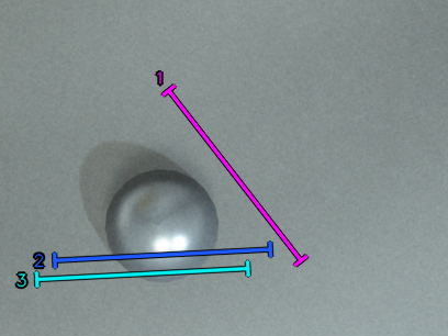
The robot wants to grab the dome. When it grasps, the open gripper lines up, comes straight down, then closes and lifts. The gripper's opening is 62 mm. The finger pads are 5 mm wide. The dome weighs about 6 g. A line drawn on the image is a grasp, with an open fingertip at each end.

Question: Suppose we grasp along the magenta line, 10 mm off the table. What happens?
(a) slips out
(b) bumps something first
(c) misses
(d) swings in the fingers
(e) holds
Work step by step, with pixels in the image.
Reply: Open fingertips: [168, 90] and [300, 260]
Way in: clear.
Between the pads: nothing. They close 10 mm to the side of it.
Answer: c
